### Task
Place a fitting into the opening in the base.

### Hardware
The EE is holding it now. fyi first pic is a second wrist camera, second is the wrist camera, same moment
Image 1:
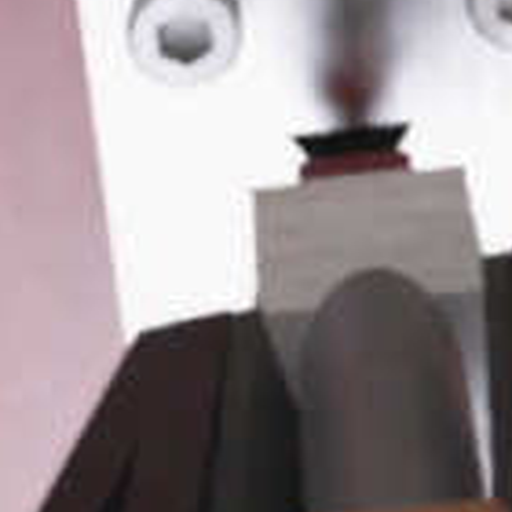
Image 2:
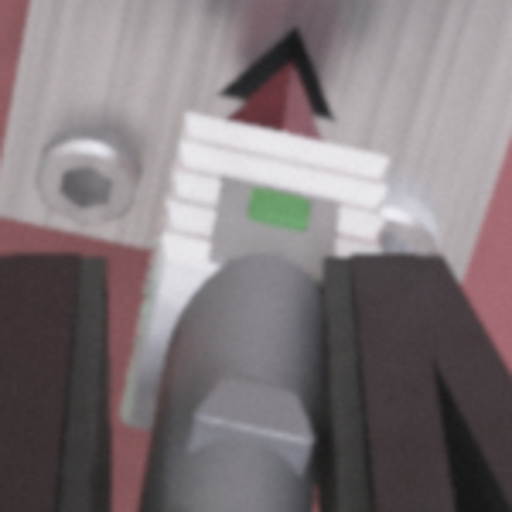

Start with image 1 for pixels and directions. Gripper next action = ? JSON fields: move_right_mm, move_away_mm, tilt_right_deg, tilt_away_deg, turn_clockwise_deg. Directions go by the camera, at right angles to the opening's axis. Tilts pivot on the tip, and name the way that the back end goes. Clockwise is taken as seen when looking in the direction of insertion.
{"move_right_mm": 0.0, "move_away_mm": 0.0, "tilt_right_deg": 0, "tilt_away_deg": 0, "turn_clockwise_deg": 0}
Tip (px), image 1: (356, 183)
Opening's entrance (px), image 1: (353, 160)
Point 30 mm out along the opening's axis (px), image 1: (394, 485)
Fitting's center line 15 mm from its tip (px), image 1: (375, 333)
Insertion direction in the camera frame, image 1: [-0.08, -0.35, 0.93]
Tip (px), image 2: (279, 108)
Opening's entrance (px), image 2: (282, 81)
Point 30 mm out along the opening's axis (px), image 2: (232, 456)
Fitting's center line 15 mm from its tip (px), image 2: (256, 282)
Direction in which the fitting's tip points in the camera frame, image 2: [0.11, -0.50, 0.86]
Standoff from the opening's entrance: 2.6 mm
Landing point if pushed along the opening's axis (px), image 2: (283, 81)
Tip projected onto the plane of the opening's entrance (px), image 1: (353, 160)
